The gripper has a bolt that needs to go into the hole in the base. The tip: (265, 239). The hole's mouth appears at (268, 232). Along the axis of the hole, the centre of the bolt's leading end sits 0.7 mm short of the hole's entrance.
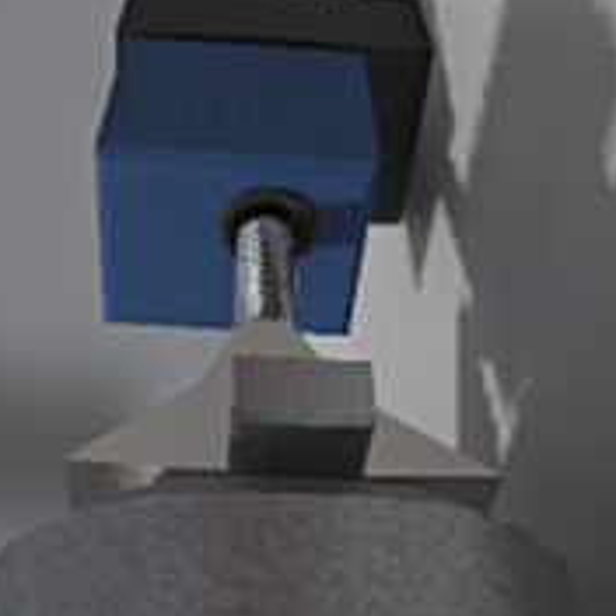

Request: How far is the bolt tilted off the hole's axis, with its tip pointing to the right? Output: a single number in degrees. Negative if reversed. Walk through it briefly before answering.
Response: Tip at (265, 239)
20 mm back along its center line: (265, 307)
If it were straight, that would be at (264, 318)
The difference has a component of 0.9 px to the right
At about 6.2 px/mm, that's 0.9 / 6.2 = 0.1 mm
Its back end leans asin(0.1 / 20) = 0° that way
So: 0
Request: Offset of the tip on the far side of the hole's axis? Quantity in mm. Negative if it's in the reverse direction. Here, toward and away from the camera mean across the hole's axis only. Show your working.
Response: Tip at (265, 239), hole at (268, 232)
Gap along the axis ≈ 0.7 mm
Pushed straight in, it lands at (265, 237)
Its miss has a component of 5.2 px further from the camera
Scale that way ≈ 4.34 px/mm
Offset = 5.2 / 4.34 = 1.2 mm
So: 1.2
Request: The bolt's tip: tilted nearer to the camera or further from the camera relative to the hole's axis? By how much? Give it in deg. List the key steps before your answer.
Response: Tip at (265, 239)
20 mm back along its center line: (265, 307)
If it were straight, that would be at (264, 318)
The difference has a component of 10.5 px nearer to the camera
At about 4.45 px/mm, that's 10.5 / 4.45 = 2.4 mm
Its back end leans asin(2.4 / 20) = 7° that way, so its tip points further from the camera
So: 7° further
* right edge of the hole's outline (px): (300, 232)
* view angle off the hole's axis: 39°
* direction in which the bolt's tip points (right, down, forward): [-0.04, -0.52, 0.86]
